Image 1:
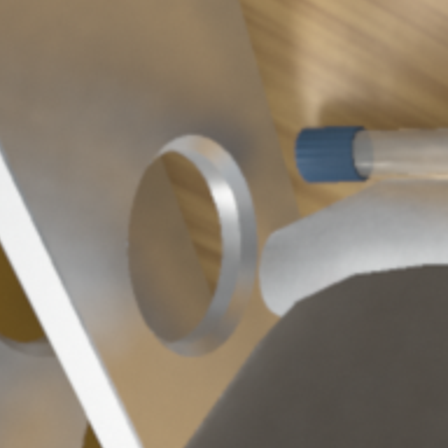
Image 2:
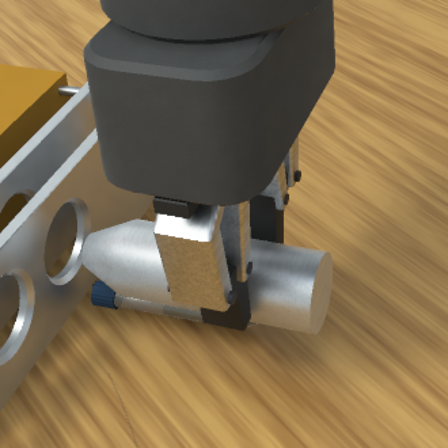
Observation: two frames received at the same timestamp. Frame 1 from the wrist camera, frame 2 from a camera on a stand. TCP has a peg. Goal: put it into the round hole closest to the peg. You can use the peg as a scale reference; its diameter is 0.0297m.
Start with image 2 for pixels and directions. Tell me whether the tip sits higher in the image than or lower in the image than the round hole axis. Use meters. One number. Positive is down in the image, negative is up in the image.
0.002
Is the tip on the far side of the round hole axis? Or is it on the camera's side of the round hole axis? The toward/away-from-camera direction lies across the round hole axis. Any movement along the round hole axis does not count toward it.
Camera's side
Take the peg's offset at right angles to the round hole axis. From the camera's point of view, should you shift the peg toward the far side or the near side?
The far side
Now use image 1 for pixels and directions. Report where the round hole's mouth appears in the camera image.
(200, 246)
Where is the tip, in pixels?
(281, 272)
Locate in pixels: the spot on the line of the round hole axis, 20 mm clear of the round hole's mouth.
(326, 246)
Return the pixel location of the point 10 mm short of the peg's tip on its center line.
(343, 271)
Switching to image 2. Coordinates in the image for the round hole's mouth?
(68, 241)
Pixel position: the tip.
(90, 250)
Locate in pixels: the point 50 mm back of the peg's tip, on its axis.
(207, 271)
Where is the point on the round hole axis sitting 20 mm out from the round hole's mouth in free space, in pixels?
(112, 249)
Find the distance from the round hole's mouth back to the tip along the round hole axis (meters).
0.012 m
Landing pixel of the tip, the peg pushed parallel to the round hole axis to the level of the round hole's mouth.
(62, 244)
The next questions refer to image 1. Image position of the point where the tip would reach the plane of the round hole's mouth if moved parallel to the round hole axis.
(203, 272)
